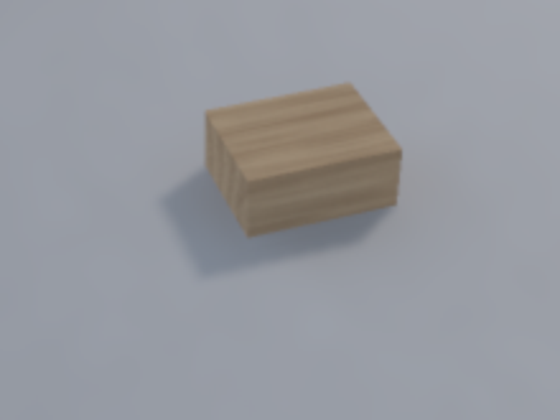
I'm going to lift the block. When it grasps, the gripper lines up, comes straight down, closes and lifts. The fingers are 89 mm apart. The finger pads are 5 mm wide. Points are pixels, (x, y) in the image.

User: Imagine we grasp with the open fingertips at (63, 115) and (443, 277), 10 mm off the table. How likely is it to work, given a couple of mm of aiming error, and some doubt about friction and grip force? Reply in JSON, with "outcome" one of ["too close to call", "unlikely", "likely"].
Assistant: {"outcome": "unlikely"}
